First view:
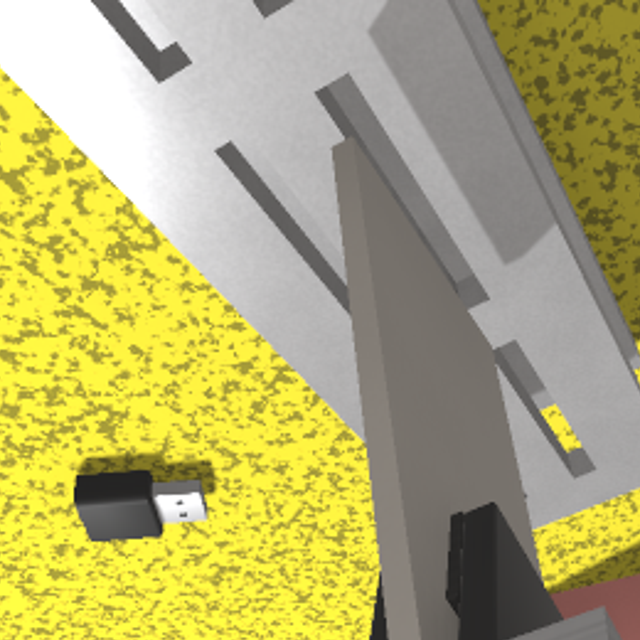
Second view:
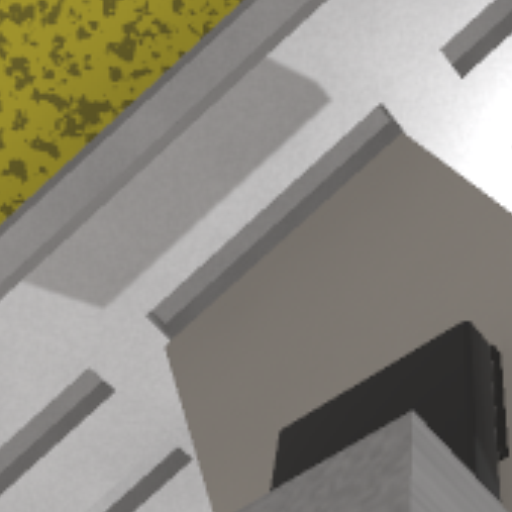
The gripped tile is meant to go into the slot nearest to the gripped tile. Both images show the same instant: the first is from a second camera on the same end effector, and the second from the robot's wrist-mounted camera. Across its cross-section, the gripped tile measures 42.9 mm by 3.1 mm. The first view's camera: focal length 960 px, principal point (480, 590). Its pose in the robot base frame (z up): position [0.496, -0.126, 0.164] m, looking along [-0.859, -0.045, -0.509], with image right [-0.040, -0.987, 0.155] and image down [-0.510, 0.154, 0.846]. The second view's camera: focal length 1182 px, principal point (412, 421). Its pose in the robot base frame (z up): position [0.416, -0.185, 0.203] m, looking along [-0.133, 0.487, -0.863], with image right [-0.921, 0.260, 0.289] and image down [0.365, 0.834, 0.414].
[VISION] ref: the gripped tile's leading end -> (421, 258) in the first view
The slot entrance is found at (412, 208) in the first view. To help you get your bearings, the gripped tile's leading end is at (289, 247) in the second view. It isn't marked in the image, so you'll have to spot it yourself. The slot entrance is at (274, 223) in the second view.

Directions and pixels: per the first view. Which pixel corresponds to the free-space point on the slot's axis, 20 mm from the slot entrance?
(430, 300)
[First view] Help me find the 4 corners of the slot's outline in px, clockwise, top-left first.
(314, 92), (348, 72), (490, 299), (462, 312)
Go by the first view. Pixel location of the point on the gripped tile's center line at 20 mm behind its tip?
(439, 358)
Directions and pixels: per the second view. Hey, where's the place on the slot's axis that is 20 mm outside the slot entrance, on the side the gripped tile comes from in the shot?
(304, 265)
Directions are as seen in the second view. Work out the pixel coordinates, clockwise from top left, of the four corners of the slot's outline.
(145, 316), (381, 102), (404, 130), (171, 341)
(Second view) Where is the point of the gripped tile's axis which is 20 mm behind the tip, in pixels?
(322, 296)
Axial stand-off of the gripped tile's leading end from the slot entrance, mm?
11.4 mm
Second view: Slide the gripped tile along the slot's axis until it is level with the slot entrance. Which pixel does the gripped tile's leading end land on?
(273, 224)
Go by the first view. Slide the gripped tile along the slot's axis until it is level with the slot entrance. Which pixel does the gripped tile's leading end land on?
(411, 207)
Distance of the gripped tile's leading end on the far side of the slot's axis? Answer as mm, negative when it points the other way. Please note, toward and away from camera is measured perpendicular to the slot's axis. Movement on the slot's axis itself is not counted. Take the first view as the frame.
-0.2
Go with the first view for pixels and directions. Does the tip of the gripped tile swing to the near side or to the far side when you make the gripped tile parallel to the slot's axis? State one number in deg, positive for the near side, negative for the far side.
0
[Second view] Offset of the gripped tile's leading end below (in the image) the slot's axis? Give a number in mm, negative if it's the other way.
0.2
